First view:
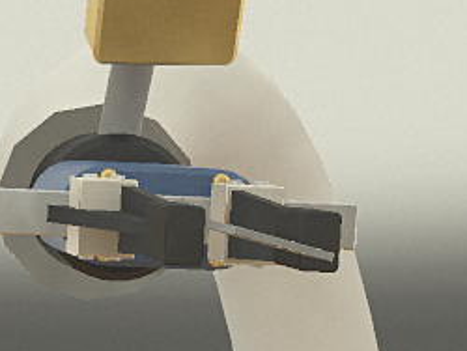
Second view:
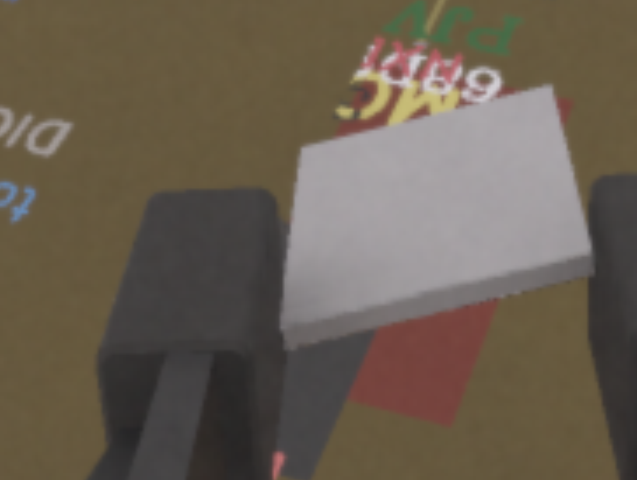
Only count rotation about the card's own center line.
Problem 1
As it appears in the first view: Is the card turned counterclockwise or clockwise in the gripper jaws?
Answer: clockwise

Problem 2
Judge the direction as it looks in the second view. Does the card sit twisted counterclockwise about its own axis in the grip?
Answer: yes
